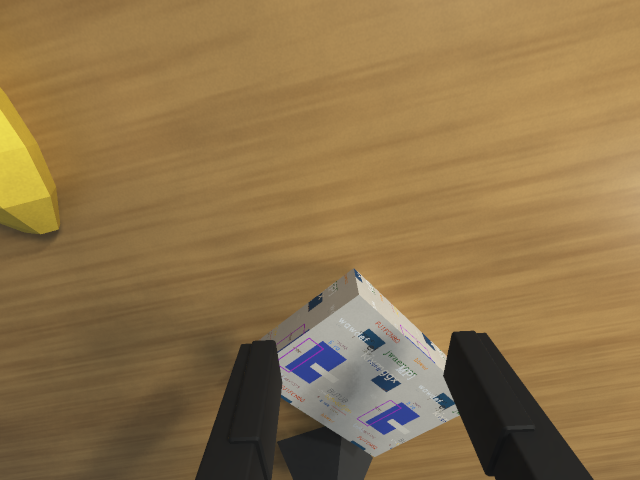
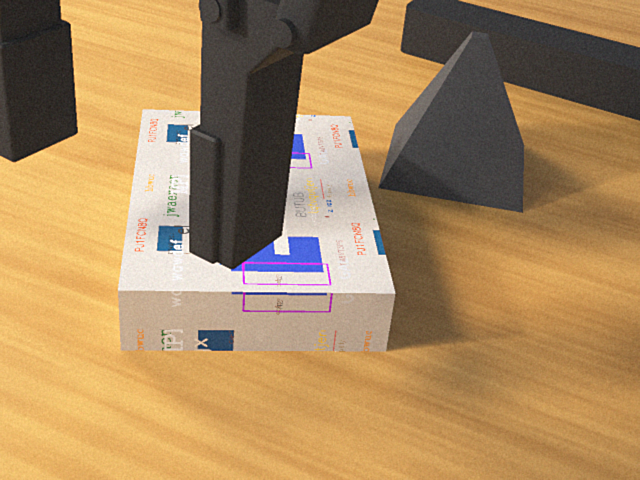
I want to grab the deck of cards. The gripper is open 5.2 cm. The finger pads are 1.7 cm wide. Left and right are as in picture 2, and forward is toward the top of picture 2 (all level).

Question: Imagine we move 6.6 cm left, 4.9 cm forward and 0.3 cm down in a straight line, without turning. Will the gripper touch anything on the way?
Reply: No.
